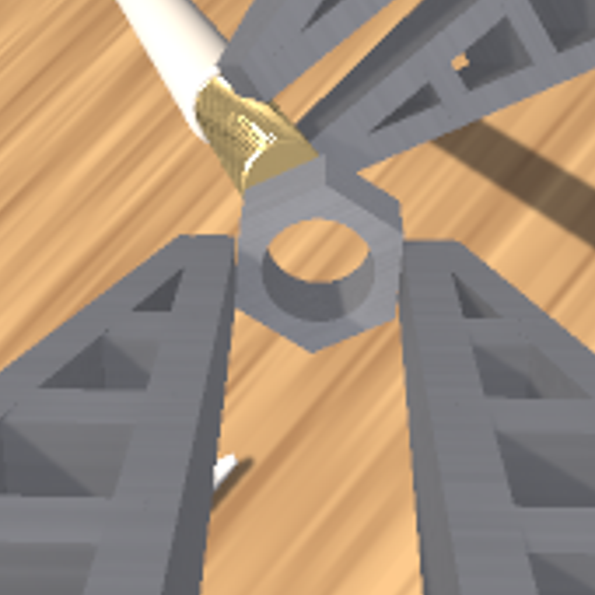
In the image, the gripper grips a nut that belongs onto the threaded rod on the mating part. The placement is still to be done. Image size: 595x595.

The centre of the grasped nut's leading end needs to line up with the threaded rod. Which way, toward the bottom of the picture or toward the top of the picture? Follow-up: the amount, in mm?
2.5 mm up
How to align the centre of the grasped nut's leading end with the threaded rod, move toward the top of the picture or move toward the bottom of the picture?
Up
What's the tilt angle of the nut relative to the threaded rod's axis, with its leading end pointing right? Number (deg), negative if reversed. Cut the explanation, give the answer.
15
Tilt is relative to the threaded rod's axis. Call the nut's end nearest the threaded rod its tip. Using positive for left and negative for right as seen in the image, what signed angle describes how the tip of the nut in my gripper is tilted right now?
-15°
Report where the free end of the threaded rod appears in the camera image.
[285, 182]
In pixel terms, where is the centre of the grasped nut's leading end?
[319, 234]
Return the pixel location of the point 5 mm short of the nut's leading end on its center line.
[318, 261]
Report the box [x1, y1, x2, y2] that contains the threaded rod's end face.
[242, 140, 326, 223]
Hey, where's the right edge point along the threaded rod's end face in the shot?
[327, 178]
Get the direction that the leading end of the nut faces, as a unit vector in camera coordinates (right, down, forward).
[0.01, -0.32, 0.95]
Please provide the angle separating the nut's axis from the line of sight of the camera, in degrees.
25
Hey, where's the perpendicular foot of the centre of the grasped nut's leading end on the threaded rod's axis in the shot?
[303, 207]
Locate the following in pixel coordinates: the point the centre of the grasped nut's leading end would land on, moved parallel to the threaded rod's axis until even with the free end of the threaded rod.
[300, 208]
